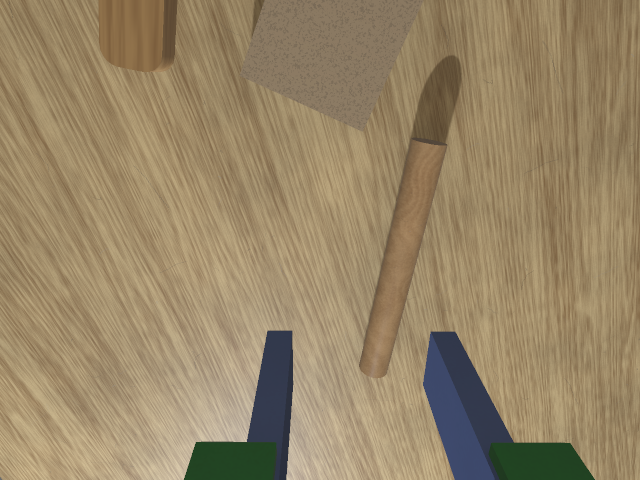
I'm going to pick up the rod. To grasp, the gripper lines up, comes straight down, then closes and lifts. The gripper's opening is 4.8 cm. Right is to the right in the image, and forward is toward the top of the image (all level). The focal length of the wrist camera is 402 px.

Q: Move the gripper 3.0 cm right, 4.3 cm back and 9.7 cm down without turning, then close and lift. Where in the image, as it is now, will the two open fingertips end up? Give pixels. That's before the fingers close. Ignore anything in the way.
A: [351, 310] and [427, 311]

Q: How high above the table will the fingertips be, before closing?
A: 0.7 cm

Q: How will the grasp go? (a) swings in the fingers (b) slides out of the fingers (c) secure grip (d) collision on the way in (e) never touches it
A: c
